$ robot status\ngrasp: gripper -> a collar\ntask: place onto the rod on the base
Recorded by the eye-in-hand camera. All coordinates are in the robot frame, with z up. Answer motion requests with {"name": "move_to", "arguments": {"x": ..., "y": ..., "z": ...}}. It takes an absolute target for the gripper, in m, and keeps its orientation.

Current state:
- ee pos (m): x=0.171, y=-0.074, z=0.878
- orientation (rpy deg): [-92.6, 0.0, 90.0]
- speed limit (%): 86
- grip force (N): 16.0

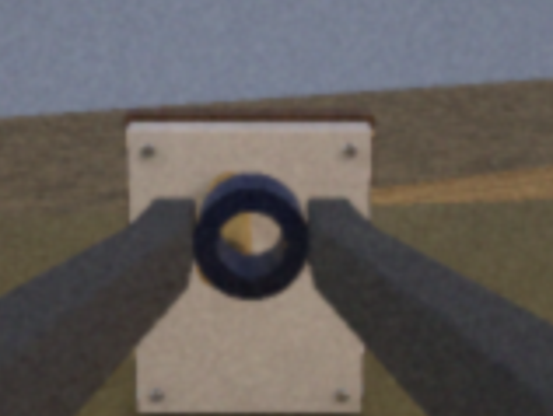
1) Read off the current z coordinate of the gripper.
0.878
